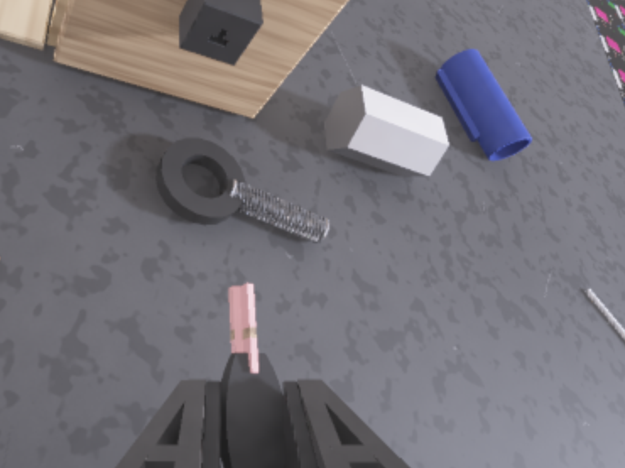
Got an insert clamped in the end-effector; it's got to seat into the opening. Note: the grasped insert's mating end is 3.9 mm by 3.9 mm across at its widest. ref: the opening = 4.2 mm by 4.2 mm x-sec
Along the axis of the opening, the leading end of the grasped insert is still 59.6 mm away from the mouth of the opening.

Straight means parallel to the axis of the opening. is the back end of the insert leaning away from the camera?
yes
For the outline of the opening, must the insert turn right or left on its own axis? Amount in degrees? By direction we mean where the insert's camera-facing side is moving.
Can't tell exactly from this view: probably between 23.0 deg left and 7.0 deg right. A closer look or another angle would help.
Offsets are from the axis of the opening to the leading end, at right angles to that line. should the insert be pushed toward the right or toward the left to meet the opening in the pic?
toward the left
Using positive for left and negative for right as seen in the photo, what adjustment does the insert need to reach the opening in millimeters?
+1.7 mm
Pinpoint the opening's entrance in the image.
(220, 37)
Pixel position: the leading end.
(244, 286)
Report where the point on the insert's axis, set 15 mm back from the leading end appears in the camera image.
(249, 382)
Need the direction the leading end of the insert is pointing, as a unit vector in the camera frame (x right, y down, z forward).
[-0.03, -0.91, 0.40]
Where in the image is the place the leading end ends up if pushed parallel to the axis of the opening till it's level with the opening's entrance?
(227, 34)
